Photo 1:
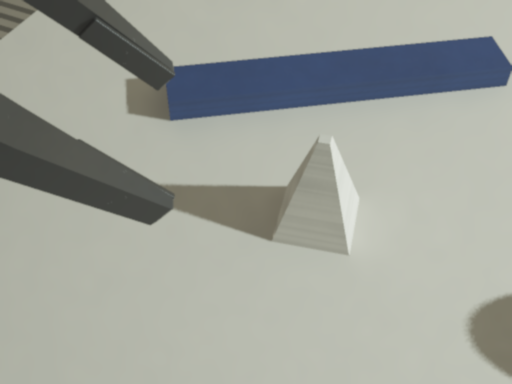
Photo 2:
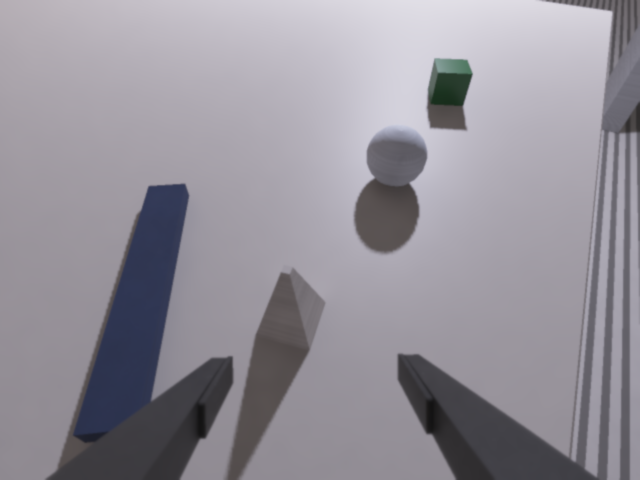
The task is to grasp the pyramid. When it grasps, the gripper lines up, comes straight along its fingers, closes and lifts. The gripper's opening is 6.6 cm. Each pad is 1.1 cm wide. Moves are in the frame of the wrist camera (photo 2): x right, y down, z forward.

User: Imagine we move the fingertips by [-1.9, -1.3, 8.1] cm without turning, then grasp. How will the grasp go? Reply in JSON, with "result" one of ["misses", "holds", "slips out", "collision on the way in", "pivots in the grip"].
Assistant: {"result": "holds"}
